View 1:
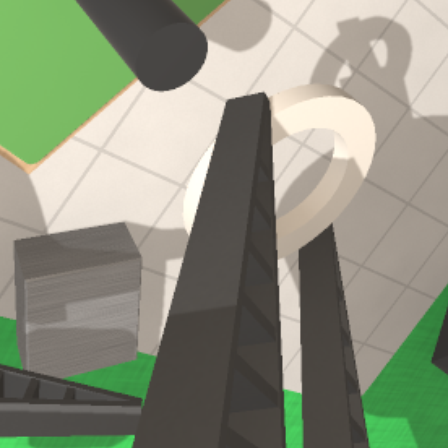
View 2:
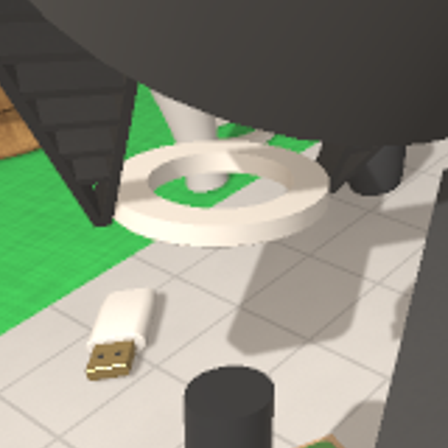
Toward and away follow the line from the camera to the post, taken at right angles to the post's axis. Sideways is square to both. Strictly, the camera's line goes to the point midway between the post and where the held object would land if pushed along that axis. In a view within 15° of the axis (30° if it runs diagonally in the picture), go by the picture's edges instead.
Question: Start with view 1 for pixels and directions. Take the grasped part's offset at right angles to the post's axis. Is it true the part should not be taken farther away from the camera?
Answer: No
